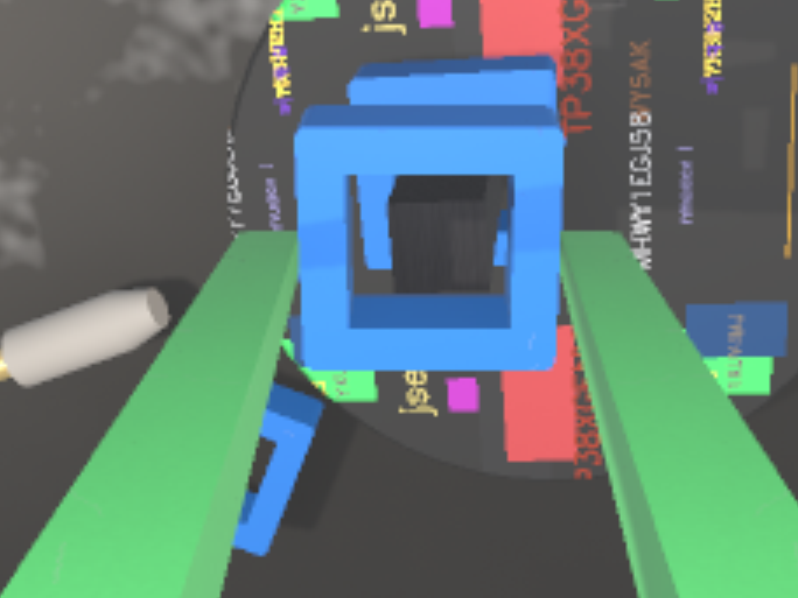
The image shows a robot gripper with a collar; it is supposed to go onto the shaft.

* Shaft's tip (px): [438, 248]
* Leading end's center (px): [429, 224]
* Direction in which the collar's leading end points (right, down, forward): [0.00, -0.36, 0.93]
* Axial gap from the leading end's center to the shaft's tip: 1.7 mm

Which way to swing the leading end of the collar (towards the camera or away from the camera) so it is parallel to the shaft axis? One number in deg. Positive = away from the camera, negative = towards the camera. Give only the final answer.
-1.9

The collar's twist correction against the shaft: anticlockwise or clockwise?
The twist correction is anticlockwise.

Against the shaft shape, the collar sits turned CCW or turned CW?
CW

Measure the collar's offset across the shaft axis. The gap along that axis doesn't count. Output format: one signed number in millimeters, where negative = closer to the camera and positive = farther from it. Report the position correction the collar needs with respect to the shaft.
3.4

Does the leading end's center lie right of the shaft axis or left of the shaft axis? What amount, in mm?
Left, 1.8 mm

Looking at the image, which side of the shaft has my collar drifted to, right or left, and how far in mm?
Left, 1.8 mm
